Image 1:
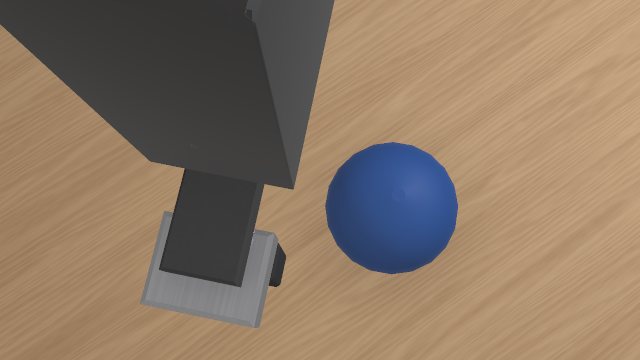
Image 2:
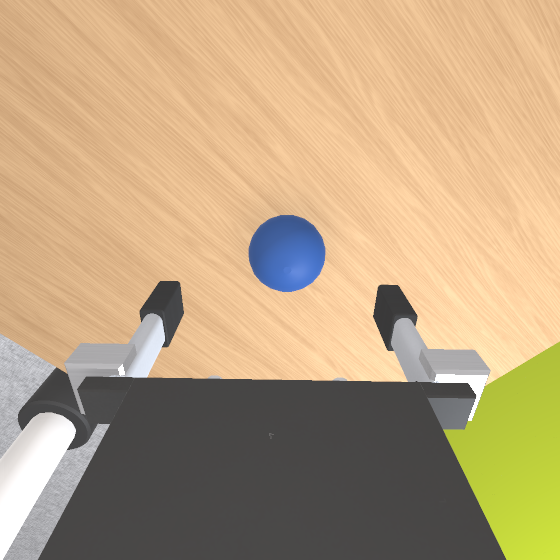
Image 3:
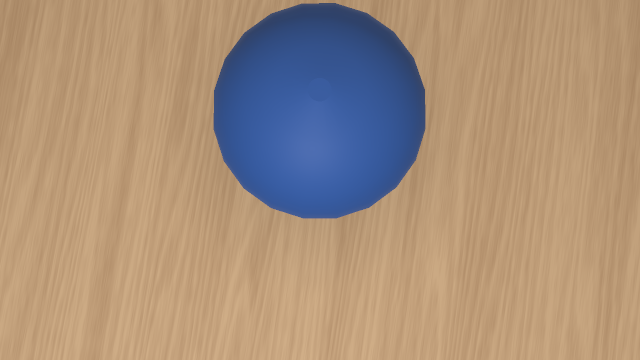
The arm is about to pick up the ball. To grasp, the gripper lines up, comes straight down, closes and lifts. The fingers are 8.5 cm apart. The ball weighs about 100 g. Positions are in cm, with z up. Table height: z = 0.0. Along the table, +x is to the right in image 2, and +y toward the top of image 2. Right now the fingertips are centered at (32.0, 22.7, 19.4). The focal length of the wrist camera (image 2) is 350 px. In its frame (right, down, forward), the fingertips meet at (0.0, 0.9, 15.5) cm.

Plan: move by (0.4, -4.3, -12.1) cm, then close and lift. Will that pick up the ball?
No

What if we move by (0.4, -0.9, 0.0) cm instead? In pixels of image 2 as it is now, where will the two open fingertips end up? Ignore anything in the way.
(194, 315) and (382, 318)

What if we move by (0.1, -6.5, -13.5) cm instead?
(232, 285) and (329, 286)

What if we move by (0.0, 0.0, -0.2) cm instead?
(183, 296) and (374, 299)

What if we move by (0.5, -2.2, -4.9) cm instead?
(217, 289) and (359, 291)
